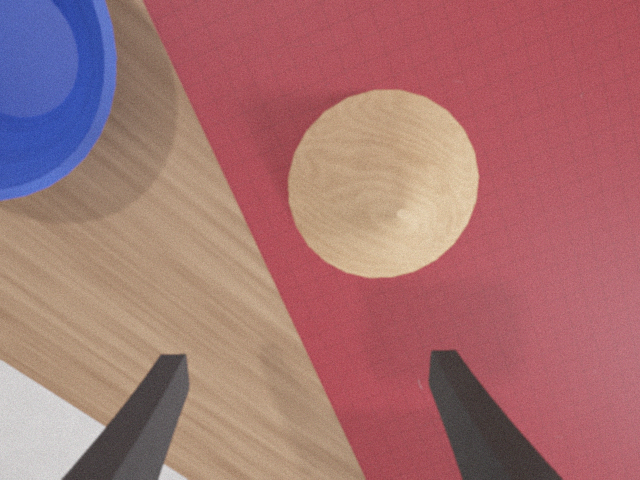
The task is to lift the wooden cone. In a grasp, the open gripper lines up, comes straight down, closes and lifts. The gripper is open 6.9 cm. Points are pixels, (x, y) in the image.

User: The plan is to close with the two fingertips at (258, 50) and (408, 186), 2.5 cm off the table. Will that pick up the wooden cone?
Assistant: No.
